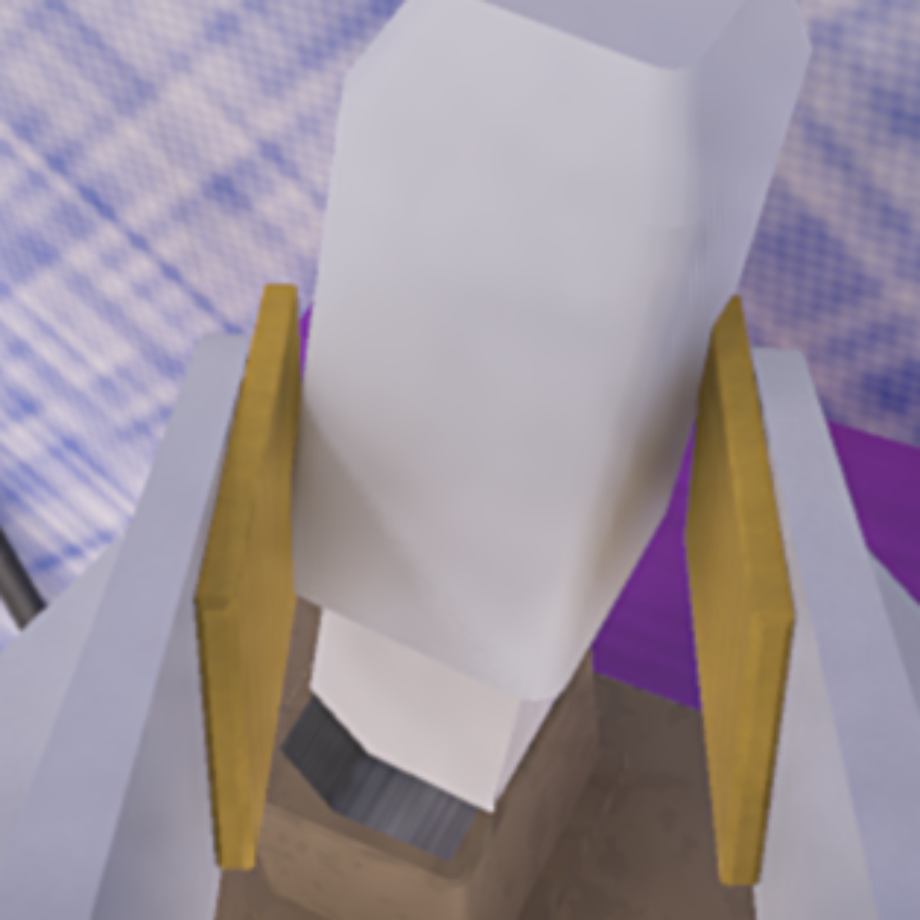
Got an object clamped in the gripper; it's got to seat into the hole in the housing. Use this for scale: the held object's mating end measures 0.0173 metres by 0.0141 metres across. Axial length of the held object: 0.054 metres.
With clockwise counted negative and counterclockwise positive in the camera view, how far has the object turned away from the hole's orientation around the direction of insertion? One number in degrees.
+2°
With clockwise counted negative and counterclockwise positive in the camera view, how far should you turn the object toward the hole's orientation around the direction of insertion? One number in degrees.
-2°
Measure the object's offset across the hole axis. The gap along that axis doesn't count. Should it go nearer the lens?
No
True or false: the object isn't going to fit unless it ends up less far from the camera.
False
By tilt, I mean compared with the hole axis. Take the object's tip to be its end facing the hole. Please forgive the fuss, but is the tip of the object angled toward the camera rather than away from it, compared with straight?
Yes
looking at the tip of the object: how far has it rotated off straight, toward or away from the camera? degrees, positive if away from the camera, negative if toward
-4°
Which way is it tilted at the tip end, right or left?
left
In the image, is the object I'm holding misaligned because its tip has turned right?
No
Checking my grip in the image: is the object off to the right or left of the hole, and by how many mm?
Right, 2.7 mm
